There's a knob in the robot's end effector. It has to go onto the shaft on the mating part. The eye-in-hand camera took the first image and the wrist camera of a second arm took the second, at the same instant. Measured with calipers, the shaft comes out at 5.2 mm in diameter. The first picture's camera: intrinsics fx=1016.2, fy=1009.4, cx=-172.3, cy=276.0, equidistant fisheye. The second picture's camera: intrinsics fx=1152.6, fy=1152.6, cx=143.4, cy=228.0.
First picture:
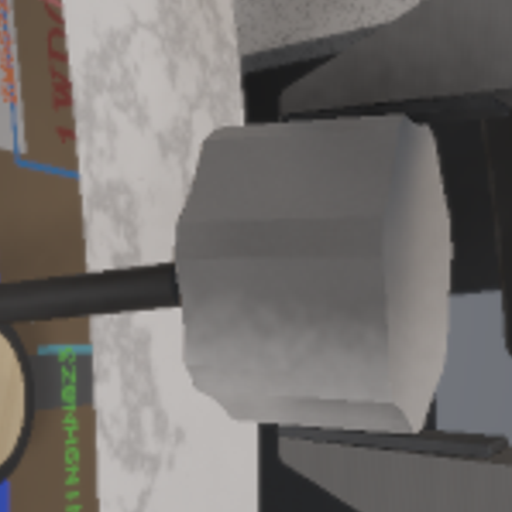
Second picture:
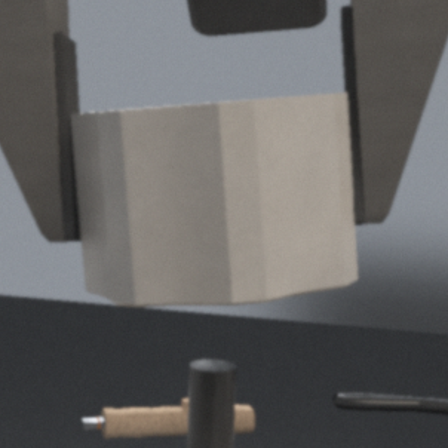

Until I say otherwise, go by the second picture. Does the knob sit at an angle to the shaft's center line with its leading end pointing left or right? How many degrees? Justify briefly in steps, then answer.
Leading end at [223, 282]
20 mm back along its center line: [210, 104]
If it were straight, that would be at [230, 103]
The difference has a component of 19.6 px left
At about 9.05 px/mm, that's 19.6 / 9.05 = 2.2 mm
Its rear end leans asin(2.2 / 20) = 6° that way, so its leading end points right
=> 6 degrees right
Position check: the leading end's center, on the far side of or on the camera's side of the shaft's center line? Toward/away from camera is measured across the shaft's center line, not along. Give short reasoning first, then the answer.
The second picture: leading end at [223, 282], shaft at [213, 365]
The first picture: leading end at [237, 271], shaft at [179, 284]
Let g be the gap along the axis, d the offset away from the second picture's camera, and s the offset to the right in the second picture
s ≈ 0.7 mm
In the second picture it looks 9.4 mm out along the axis: 0.97 g + 0.24 d = 9.4
In the first picture it looks 6.3 mm out along the axis: 0.9 g - 0.44 d - 0.02 s = 6.3
Solving: g = 8.8 mm, d = 3.6 mm
=> far side
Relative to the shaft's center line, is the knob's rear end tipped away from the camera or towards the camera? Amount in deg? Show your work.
If it were straight, the knob would be seen about 80° from end-on
It's seen about 81° from end-on
Its rear end leans 81 - 80 = 1° away from the camera, so its leading end points towards the camera
=> 1 degree away
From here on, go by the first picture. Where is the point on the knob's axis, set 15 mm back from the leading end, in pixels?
[372, 272]
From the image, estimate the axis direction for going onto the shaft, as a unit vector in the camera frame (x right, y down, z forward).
[-0.69, 0.10, 0.71]
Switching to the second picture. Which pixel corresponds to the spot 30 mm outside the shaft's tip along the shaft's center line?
[223, 92]
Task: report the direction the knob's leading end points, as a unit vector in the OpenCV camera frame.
[0.08, 0.99, 0.11]
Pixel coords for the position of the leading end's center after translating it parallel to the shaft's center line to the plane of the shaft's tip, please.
[220, 358]
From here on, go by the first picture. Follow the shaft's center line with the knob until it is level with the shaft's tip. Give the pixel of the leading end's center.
[164, 280]
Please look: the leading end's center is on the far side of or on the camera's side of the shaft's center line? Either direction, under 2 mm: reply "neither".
camera's side
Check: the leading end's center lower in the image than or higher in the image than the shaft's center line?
higher
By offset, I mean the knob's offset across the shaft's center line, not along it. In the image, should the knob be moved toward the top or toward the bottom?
Bottom
